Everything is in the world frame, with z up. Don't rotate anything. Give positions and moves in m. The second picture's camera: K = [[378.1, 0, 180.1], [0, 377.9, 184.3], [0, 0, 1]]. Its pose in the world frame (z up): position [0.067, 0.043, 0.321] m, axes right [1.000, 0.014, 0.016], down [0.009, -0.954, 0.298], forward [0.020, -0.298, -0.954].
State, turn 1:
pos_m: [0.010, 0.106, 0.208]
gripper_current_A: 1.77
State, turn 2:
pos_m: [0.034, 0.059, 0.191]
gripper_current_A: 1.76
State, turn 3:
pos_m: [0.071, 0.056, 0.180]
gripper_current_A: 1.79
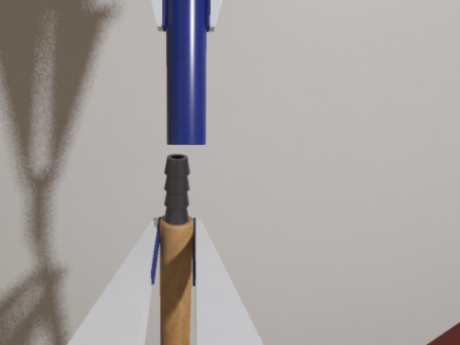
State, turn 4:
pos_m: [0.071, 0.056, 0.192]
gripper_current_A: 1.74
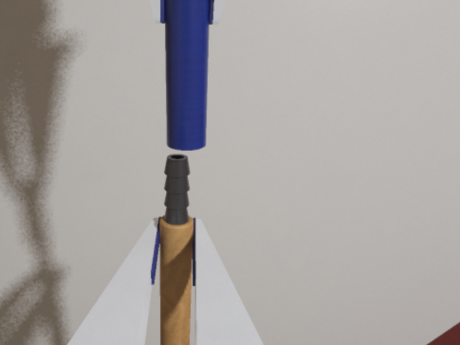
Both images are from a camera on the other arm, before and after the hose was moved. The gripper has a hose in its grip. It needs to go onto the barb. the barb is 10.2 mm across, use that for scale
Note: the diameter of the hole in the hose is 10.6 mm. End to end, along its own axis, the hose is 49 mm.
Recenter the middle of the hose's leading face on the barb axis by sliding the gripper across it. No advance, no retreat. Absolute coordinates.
[0.068, 0.057, 0.186]
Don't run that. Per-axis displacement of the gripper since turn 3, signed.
[0.000, 0.000, 0.012]
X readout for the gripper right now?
0.071
